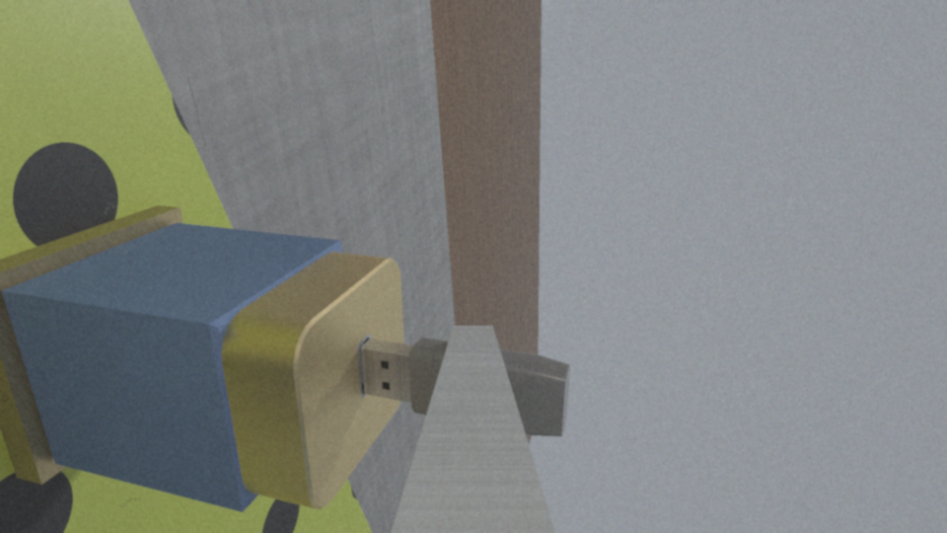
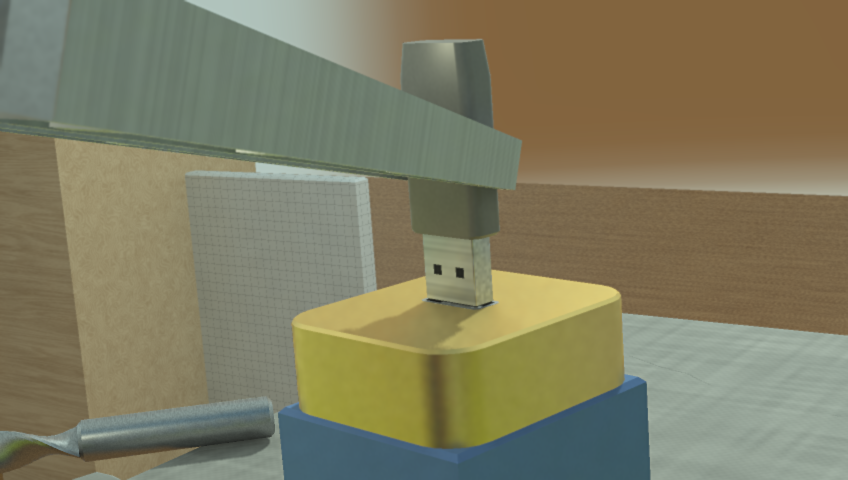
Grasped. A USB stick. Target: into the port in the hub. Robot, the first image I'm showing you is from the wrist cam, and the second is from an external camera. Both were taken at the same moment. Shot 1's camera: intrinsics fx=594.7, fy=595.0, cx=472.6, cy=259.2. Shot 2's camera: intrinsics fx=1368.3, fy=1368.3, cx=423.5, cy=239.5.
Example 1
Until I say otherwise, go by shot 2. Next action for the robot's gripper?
It's lined up and straight, so guide it straight in.
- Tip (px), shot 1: (366, 366)
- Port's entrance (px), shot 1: (365, 366)
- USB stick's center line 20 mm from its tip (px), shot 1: (451, 380)
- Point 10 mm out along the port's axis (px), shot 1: (407, 373)
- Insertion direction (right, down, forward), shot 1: [-0.96, -0.10, 0.27]
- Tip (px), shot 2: (459, 300)
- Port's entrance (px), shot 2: (459, 301)
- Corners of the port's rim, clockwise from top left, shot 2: (424, 300), (444, 294), (495, 302), (476, 308)
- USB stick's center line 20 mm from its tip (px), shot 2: (452, 186)
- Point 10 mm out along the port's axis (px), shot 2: (456, 245)
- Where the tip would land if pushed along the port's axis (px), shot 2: (459, 301)
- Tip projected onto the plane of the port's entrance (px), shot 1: (365, 366)
